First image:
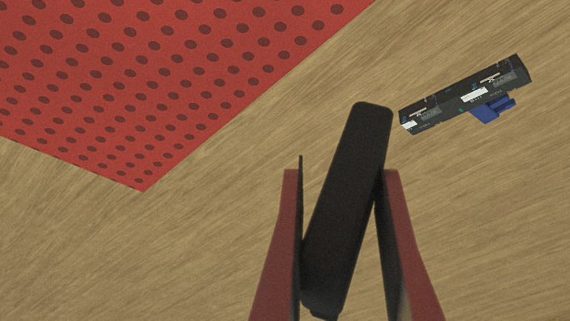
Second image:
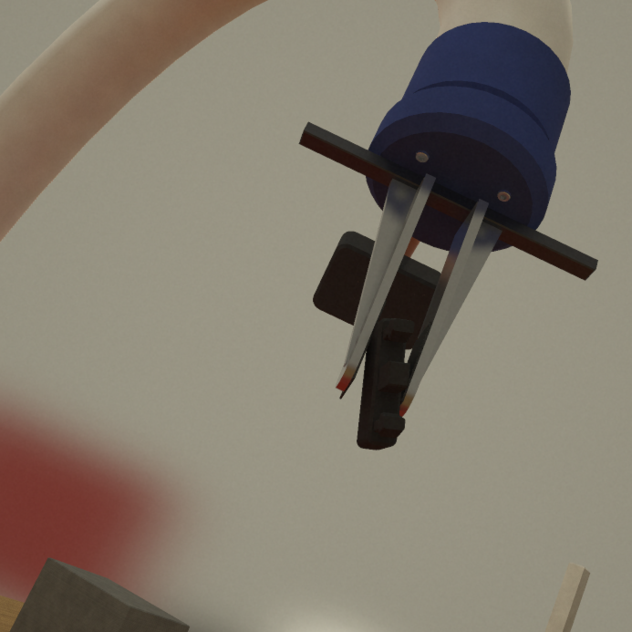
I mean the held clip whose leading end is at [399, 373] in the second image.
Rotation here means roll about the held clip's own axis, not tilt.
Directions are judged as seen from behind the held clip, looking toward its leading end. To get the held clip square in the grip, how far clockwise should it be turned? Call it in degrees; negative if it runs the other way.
-18
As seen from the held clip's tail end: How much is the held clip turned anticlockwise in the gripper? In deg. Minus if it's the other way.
-18
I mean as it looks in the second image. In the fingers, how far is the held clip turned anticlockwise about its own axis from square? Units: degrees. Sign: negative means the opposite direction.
18
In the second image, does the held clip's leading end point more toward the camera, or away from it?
toward
